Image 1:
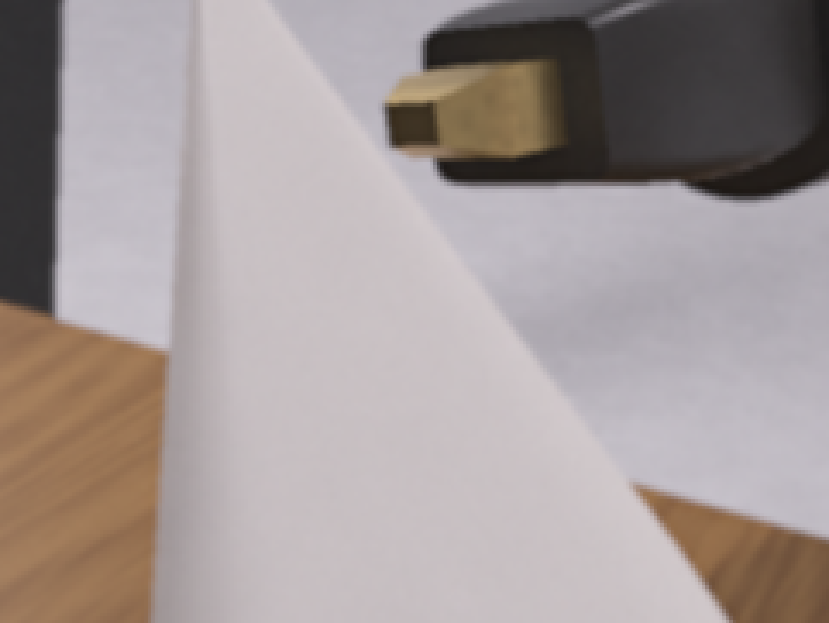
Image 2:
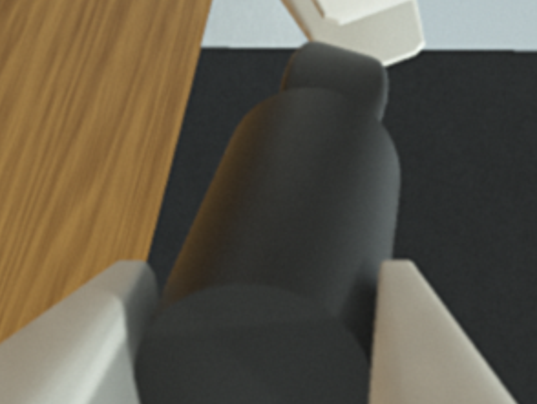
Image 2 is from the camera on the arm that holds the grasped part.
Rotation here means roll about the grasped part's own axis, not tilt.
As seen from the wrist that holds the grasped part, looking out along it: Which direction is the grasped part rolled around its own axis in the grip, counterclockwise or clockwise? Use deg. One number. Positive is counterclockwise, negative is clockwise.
-15.6
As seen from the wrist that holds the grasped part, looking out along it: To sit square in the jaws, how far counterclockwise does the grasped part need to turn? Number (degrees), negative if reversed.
15.6
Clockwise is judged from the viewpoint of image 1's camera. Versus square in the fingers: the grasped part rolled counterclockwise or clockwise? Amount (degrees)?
counterclockwise, 15.6°
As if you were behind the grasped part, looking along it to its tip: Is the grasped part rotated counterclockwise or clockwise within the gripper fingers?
clockwise
